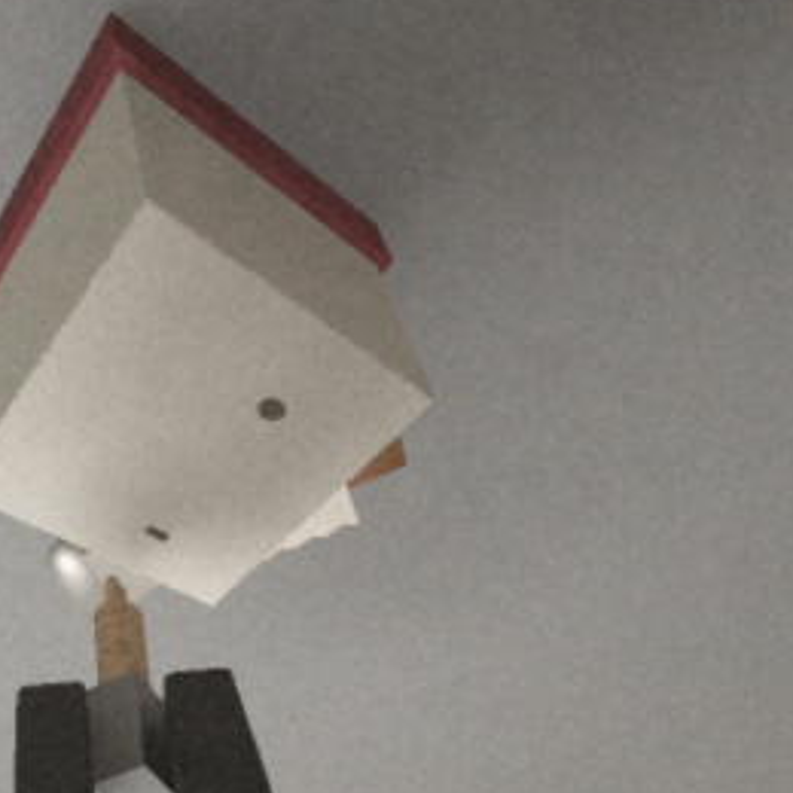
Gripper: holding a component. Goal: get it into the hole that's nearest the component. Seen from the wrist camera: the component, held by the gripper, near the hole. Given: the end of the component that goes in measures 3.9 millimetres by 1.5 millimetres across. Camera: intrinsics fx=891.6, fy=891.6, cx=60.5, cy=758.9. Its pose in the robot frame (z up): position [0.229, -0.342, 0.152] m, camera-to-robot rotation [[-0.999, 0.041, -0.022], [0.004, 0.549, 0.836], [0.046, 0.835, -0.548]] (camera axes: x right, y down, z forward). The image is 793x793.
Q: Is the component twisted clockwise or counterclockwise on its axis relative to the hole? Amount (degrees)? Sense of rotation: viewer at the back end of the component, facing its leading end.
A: Can't tell exactly from this view: somewhere between 36 degrees clockwise and 3 degrees counterclockwise. A closer look or another angle would help.
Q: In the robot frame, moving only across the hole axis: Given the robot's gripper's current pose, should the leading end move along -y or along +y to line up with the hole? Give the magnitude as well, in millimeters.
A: -y, 3.7 mm
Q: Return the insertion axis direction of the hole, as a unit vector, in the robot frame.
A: [0.00, 0.00, -1.00]
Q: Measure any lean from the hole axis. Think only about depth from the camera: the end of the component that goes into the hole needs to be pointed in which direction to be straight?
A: Toward the camera
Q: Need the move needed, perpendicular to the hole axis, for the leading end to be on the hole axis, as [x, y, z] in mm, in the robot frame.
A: [-7.0, -3.7, 0.0]
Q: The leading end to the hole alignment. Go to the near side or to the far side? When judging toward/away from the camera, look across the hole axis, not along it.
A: Near side
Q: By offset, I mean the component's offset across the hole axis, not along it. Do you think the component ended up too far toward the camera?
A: No
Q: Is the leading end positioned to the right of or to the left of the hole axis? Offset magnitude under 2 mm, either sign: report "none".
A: Left
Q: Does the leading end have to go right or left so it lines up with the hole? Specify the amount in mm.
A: Right, 7.5 mm
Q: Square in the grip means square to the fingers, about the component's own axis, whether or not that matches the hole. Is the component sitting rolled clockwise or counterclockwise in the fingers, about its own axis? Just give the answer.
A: Counterclockwise
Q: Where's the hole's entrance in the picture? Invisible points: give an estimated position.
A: x=157, y=534
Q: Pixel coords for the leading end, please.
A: x=115, y=583
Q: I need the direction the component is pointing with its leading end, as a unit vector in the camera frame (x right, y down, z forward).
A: [-0.03, -0.82, 0.57]
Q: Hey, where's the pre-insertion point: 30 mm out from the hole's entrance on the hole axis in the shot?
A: x=180, y=684
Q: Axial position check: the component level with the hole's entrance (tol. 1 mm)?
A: No
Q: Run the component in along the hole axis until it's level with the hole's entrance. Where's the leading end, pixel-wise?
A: x=111, y=553
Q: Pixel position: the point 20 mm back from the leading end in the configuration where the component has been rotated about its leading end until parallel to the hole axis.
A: x=126, y=684
